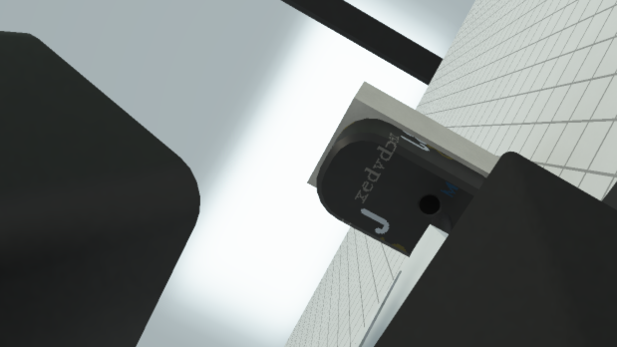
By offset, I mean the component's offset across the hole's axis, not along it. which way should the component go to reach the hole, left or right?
left
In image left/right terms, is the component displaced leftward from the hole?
No
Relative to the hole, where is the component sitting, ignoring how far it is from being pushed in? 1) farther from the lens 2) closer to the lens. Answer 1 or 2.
1
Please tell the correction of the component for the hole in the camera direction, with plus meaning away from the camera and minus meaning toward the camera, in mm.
-1.8 mm
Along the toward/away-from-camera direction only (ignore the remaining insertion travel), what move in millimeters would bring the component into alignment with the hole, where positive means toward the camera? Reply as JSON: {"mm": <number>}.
{"mm": 1.8}
